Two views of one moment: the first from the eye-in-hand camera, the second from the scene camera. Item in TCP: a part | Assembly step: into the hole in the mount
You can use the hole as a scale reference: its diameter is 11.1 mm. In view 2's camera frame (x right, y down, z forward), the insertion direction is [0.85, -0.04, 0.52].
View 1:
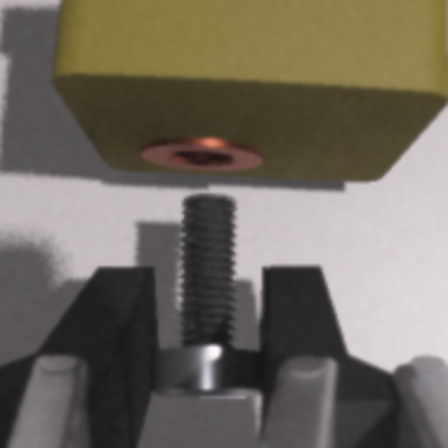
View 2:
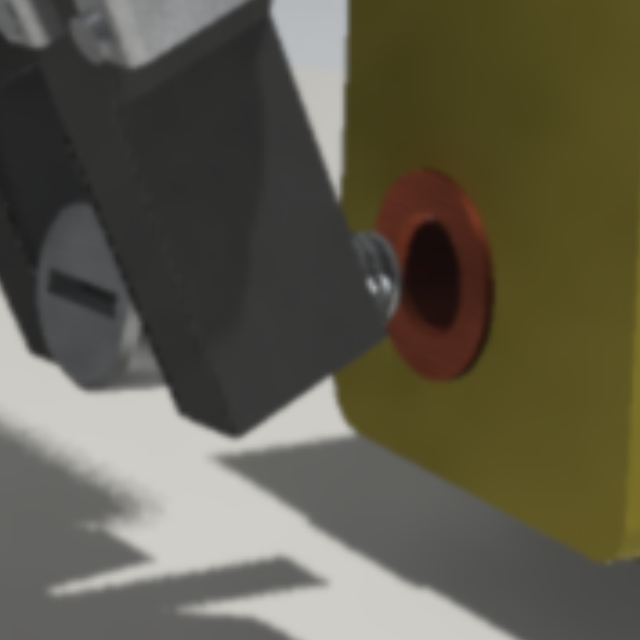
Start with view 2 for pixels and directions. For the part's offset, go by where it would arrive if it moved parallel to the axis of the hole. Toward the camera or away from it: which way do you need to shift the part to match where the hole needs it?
Away
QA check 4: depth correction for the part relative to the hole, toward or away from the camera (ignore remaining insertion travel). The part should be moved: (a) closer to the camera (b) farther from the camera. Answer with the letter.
b
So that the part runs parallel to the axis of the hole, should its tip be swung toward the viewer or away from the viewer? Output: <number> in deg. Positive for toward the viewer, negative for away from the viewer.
+3
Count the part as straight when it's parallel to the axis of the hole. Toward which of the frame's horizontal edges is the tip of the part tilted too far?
Toward the bottom edge
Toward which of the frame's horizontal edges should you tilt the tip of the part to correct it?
Toward the top edge
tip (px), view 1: (209, 199)
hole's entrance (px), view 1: (201, 158)
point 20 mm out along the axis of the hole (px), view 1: (195, 271)
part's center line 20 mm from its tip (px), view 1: (207, 314)
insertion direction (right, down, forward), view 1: [0.04, -0.99, 0.14]
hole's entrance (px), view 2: (427, 275)
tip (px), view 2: (375, 281)
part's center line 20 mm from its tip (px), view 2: (205, 288)
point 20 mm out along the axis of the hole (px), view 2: (256, 297)
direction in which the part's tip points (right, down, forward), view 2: [0.83, 0.03, 0.56]
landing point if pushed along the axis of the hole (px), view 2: (437, 273)
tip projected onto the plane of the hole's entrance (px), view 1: (211, 158)
